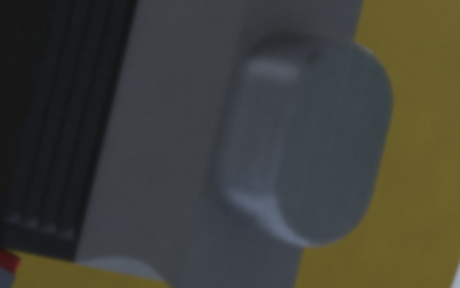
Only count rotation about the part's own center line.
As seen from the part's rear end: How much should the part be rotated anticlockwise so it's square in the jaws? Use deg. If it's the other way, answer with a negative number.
14
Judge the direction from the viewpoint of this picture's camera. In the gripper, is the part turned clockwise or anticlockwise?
Anticlockwise
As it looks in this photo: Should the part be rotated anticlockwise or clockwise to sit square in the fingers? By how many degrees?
Clockwise, 14 degrees
